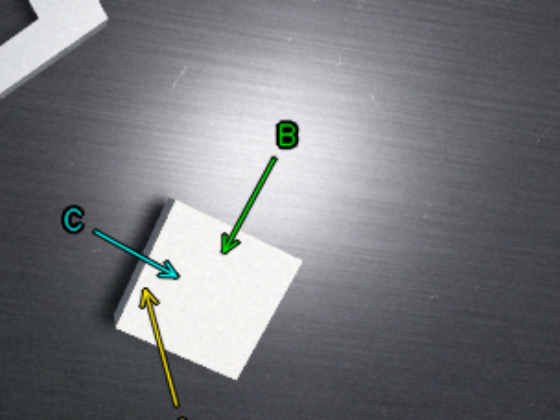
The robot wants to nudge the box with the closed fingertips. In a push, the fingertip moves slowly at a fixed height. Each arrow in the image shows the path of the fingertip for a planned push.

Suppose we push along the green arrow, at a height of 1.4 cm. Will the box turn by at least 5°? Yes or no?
No
